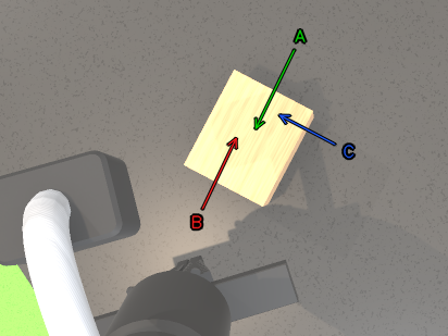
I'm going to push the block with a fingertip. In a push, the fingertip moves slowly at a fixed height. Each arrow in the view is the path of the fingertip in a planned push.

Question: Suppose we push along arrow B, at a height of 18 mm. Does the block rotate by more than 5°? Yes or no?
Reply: Yes
